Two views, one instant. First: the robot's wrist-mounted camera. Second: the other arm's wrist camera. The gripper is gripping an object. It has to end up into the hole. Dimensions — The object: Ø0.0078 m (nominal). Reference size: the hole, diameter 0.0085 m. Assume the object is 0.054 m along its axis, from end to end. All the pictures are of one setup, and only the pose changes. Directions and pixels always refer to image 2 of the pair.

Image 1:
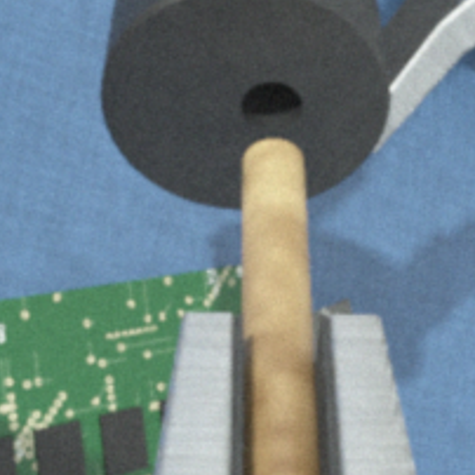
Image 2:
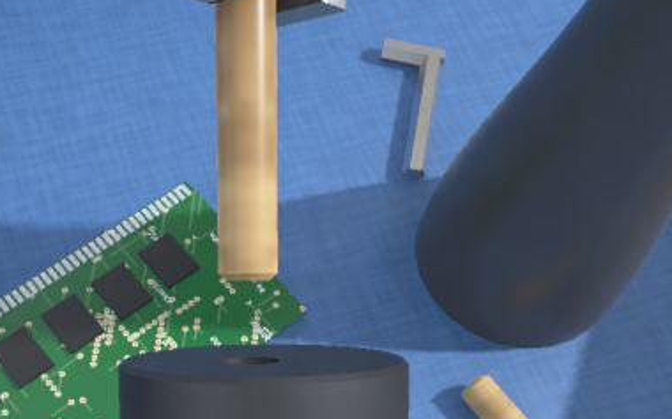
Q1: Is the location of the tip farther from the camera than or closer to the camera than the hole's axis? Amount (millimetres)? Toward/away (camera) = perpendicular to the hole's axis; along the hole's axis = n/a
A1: 0.0 mm
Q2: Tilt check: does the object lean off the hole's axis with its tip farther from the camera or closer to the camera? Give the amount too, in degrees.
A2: 0°
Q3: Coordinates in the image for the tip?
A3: (248, 279)
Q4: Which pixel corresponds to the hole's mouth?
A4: (248, 360)

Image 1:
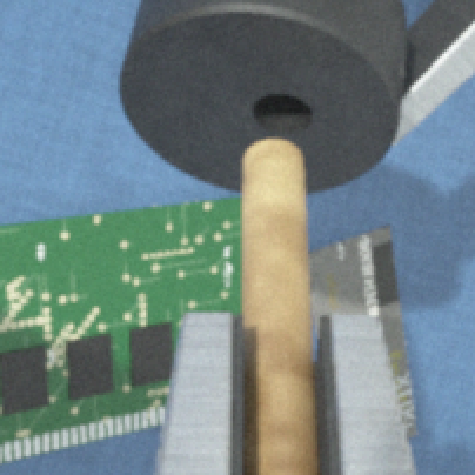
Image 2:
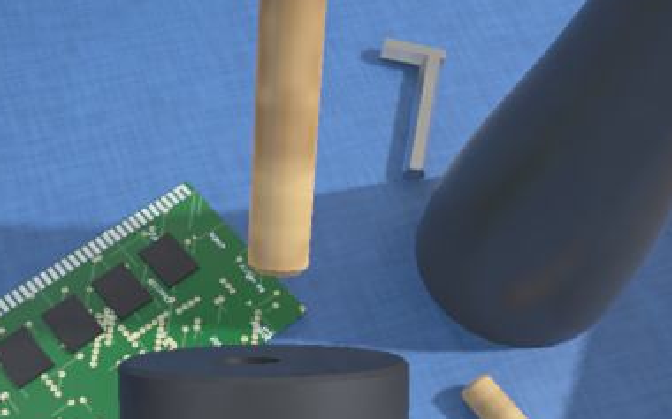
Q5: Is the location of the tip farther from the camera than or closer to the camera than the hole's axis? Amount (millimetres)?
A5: 3.2 mm closer
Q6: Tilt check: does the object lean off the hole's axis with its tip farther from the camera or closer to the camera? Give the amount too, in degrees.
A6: 13° farther
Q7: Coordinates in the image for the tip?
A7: (277, 270)
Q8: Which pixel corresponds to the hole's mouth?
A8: (248, 360)

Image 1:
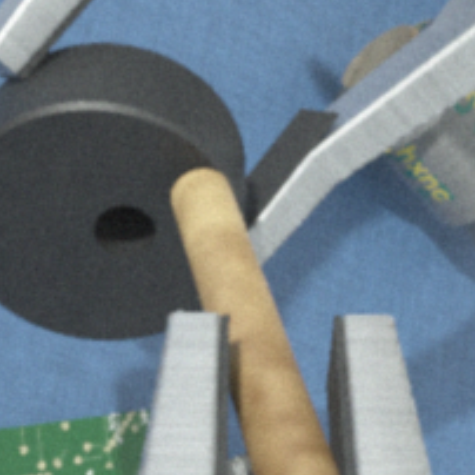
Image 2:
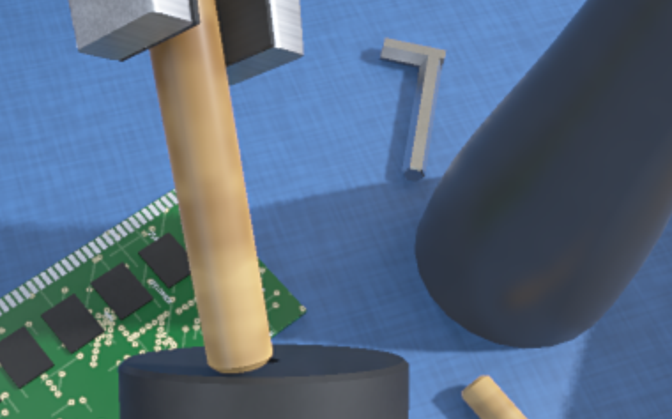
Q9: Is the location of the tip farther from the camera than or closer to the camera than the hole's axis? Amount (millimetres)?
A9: 12.5 mm closer
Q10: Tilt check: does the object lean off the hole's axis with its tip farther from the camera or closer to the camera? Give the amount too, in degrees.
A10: 9° farther
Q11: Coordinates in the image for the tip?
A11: (241, 364)
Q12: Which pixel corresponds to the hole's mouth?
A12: (248, 360)

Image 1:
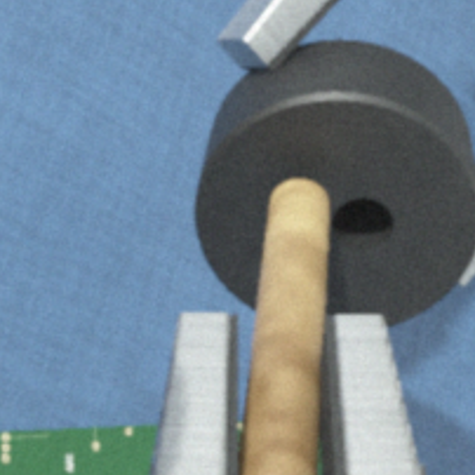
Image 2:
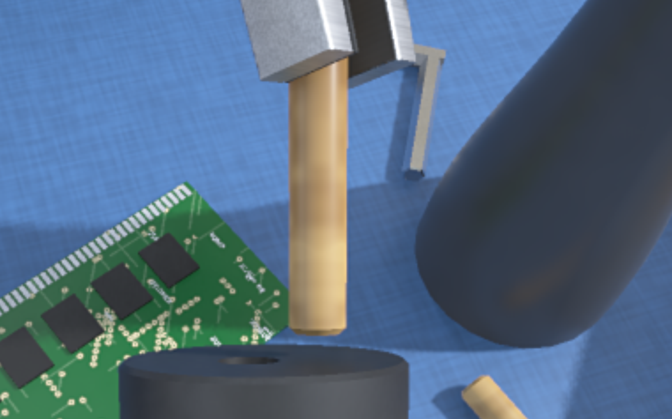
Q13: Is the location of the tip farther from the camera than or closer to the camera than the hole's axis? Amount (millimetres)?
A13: 3.8 mm farther
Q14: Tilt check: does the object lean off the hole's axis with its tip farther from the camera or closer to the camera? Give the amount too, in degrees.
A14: 0°
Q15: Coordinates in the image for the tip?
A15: (317, 333)
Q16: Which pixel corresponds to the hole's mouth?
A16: (248, 360)

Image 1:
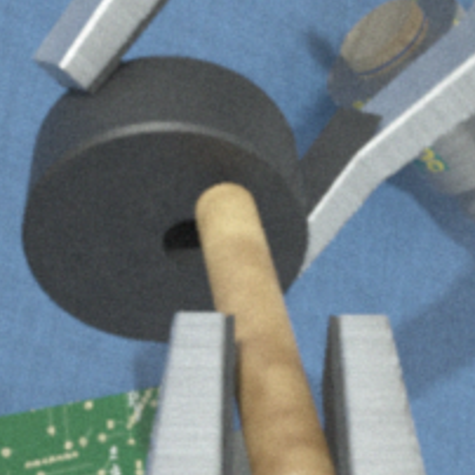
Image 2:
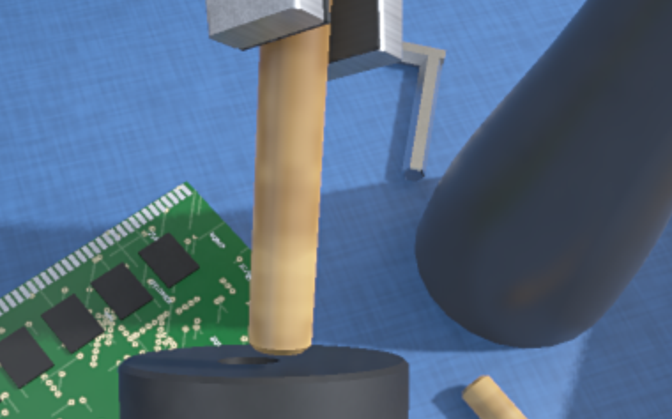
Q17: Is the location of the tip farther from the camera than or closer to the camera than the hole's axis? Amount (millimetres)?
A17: 8.3 mm closer
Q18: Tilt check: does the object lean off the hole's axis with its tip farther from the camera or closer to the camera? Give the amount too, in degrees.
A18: 8° farther
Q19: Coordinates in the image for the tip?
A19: (279, 349)
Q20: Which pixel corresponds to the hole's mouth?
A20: (248, 360)
